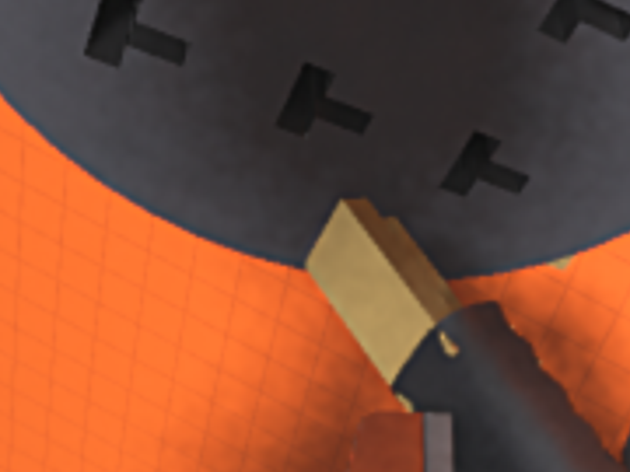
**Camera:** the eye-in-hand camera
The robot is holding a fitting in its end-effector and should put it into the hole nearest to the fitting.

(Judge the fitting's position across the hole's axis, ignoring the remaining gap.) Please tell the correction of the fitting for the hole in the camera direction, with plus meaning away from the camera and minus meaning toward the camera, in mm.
+2.1 mm
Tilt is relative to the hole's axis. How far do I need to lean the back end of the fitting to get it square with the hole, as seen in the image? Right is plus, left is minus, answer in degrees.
-32°
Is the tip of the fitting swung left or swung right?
It's swung left.
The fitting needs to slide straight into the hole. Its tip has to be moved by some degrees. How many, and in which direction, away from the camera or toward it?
12 degrees, away from the camera.
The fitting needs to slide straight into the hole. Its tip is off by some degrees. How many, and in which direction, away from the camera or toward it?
12 degrees, toward the camera.
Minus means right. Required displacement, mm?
2.7 mm
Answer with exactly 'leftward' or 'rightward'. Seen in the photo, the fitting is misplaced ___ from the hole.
rightward
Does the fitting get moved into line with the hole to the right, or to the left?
left
